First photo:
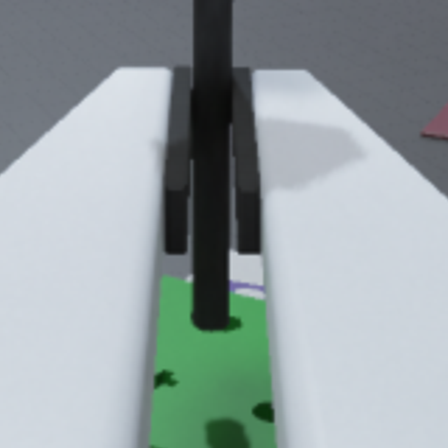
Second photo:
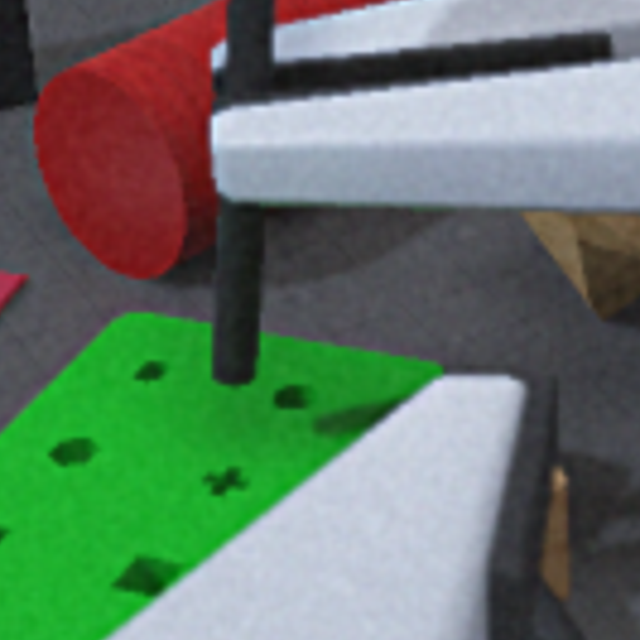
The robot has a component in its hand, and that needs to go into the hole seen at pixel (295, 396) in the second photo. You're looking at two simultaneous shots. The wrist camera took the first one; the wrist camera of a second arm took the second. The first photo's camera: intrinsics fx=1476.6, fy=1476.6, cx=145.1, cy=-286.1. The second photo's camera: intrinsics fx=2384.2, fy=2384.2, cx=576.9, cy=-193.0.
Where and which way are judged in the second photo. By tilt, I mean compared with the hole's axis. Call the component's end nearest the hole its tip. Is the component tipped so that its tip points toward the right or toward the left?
Its tip points toward the left.
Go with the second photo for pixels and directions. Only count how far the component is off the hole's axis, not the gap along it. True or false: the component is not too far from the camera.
True
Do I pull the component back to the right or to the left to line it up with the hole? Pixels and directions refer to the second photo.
right
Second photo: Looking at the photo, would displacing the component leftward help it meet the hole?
No
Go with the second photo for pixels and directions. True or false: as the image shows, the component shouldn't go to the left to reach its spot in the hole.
True
